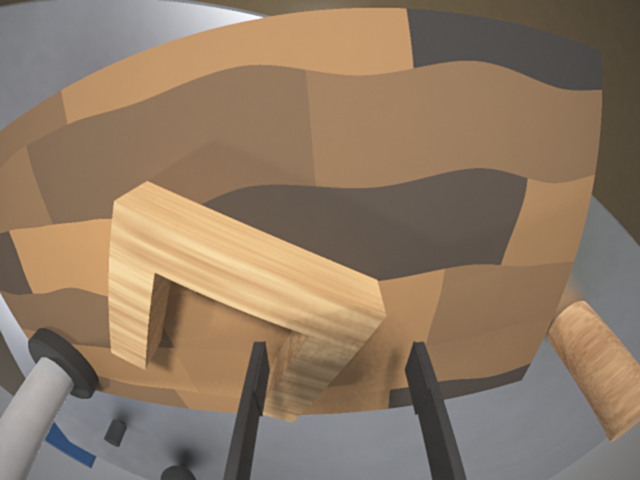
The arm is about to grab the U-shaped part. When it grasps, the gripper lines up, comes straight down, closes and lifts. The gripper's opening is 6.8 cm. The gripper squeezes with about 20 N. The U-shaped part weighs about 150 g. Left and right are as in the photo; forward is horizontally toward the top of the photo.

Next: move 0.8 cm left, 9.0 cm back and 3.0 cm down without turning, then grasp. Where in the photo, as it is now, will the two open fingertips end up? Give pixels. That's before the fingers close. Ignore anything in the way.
(277, 401) and (367, 402)

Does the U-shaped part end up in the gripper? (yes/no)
no

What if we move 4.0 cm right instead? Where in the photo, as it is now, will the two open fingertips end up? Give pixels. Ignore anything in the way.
(352, 357) and (479, 348)

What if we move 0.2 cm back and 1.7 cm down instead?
(272, 333) and (401, 333)

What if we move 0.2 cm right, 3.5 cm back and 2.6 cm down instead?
(283, 360) and (392, 360)

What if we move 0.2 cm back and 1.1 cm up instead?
(265, 377) and (412, 376)

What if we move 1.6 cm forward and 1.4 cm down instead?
(268, 312) and (408, 313)
